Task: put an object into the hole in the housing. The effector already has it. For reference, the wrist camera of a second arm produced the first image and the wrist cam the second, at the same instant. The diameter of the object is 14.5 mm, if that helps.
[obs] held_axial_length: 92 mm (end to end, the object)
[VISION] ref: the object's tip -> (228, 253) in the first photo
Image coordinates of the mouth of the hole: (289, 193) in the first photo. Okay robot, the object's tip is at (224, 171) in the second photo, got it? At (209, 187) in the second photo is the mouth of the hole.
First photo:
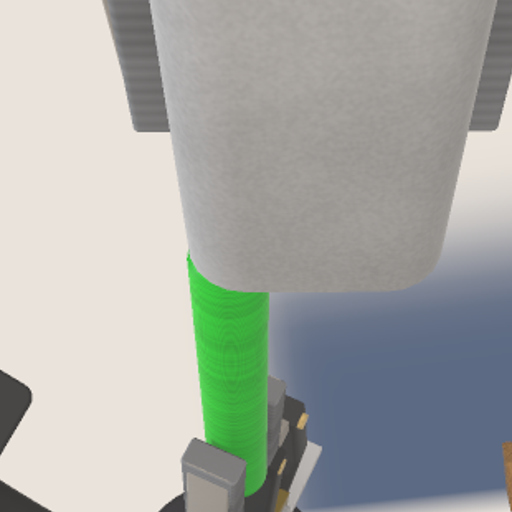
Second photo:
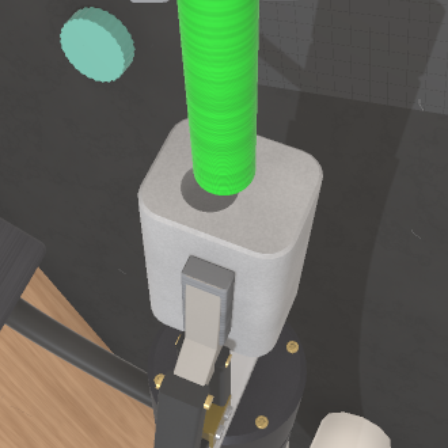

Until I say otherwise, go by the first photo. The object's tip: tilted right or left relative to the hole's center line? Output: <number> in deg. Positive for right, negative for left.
+2
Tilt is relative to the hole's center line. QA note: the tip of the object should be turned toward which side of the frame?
Left
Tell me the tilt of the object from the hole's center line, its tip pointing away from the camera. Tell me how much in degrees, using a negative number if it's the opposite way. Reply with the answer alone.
+2
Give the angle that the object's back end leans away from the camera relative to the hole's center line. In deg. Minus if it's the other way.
-2
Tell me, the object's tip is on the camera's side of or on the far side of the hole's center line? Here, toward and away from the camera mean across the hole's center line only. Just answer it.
far side
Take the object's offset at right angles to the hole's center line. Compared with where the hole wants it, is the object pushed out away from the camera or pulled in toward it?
Pushed out
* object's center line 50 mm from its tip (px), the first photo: (234, 393)
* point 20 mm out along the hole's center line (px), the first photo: (290, 269)
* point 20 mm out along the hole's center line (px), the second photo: (210, 143)
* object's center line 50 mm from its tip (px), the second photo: (219, 21)
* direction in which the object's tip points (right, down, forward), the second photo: [0.05, 0.47, 0.88]
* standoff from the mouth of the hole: 27.1 mm
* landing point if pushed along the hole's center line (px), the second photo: (222, 229)
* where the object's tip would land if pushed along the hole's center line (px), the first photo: (217, 150)
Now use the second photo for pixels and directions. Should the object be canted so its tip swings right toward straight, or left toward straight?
Left
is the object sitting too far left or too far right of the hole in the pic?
too far right
